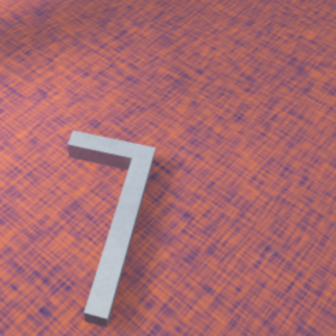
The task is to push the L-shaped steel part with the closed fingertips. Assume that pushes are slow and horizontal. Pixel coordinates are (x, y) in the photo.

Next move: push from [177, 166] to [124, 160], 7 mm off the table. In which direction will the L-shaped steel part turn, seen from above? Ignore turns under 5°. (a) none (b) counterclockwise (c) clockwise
b
